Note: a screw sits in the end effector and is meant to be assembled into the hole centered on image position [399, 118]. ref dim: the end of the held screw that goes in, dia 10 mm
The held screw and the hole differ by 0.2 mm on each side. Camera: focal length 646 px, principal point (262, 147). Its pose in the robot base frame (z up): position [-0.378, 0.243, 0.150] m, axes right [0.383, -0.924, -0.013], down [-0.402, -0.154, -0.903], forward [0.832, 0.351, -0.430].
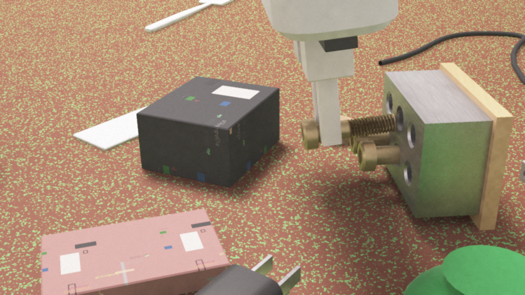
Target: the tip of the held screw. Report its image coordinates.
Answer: (393, 122)

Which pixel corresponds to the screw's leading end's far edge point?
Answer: (391, 122)

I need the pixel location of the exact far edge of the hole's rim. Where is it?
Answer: (396, 118)

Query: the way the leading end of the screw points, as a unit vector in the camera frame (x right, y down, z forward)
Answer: [0.99, -0.14, 0.03]

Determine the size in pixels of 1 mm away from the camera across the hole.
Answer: 0.6

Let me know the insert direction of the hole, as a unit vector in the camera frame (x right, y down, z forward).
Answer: [1.00, -0.05, 0.07]

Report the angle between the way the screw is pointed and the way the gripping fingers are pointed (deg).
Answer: 90

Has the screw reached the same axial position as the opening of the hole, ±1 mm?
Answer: Yes

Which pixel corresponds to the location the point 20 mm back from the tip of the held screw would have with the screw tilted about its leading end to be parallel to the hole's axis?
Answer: (355, 124)

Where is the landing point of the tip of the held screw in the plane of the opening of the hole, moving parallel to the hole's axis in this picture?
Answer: (395, 122)

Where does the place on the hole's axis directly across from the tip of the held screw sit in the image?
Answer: (398, 118)

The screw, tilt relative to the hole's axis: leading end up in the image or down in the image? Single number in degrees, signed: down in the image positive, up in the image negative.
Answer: -6

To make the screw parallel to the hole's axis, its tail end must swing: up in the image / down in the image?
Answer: Up

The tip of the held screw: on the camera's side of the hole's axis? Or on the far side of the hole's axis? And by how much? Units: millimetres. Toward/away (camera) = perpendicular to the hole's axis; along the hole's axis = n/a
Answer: 9 mm to the far side

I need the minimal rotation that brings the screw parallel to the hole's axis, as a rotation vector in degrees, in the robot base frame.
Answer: [5, 3, 0]

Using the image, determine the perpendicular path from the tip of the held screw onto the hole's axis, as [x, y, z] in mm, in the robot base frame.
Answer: [-6.4, -3.3, 5.3]

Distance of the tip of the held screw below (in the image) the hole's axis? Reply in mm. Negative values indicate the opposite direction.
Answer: 2

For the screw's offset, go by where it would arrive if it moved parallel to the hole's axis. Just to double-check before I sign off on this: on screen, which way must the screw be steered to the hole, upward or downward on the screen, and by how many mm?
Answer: Upward, 2 mm

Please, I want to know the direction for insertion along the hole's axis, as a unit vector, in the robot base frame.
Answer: [0.46, -0.89, 0.00]

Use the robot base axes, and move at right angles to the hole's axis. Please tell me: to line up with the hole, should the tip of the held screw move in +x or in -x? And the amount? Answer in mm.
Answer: 6 mm -x
